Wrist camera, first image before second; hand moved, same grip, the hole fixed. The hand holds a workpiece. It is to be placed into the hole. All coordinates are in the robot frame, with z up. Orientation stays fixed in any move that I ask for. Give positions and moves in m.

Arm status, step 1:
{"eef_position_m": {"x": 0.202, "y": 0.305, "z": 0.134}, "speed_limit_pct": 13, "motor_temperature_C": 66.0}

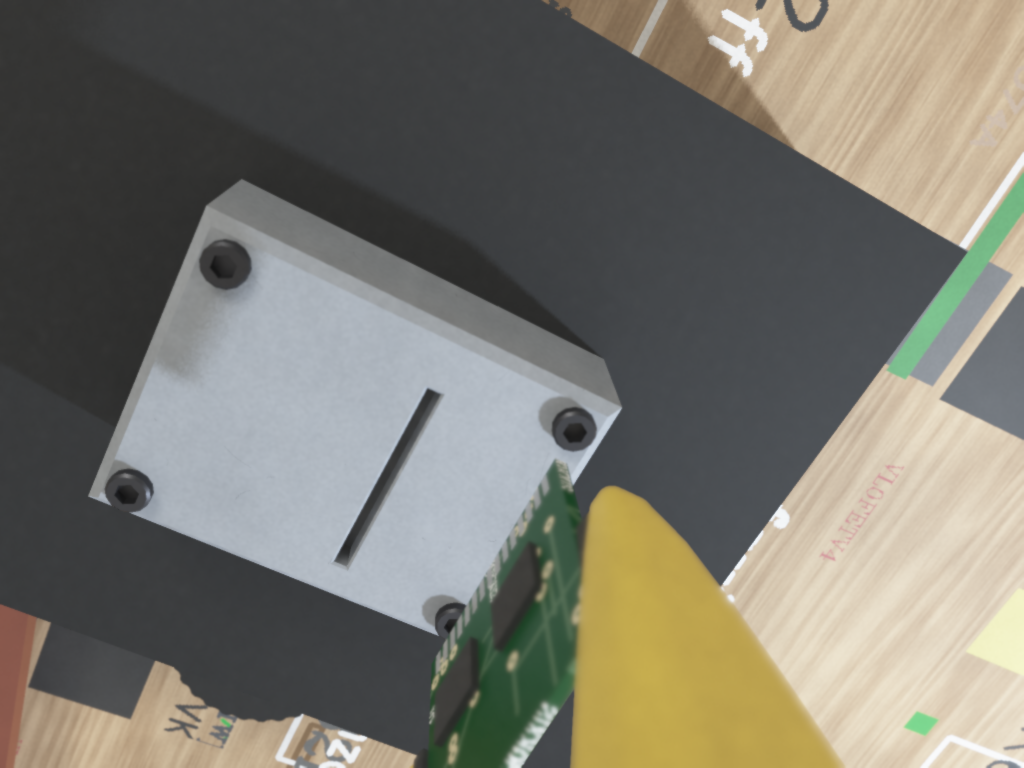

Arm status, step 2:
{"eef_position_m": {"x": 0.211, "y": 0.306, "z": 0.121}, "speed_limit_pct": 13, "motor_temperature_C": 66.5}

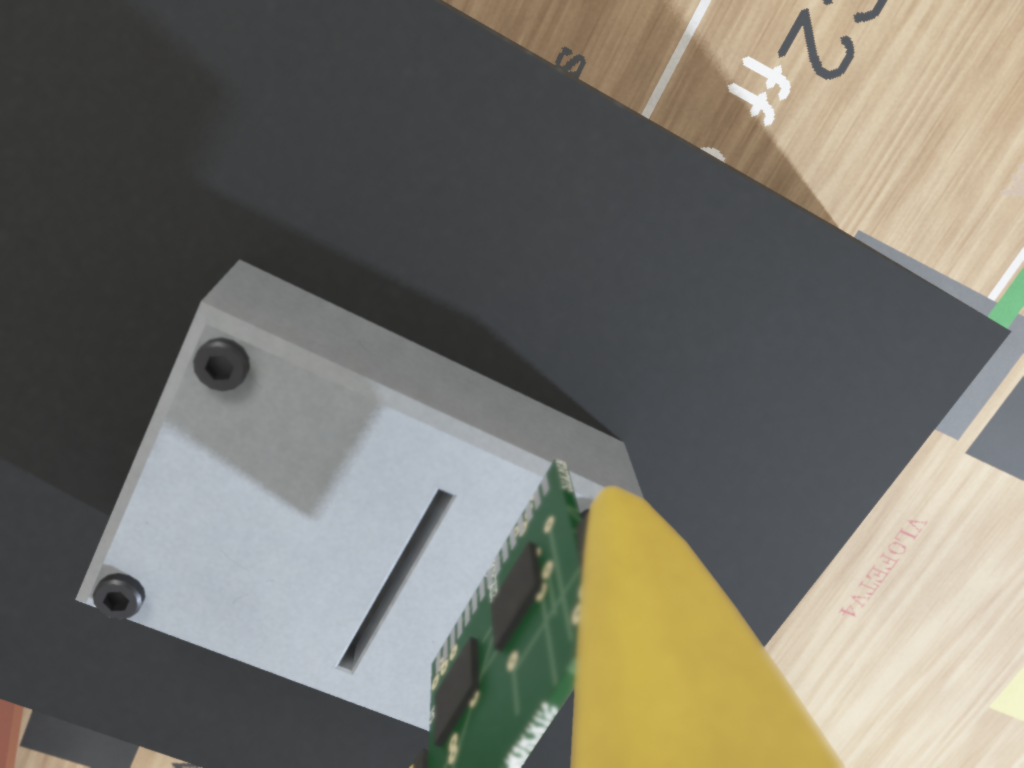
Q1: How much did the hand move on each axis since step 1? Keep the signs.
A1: {"x": 0.009, "y": 0.001, "z": -0.013}

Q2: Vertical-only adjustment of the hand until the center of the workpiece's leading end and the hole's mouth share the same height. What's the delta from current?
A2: {"x": 0.000, "y": 0.000, "z": -0.013}
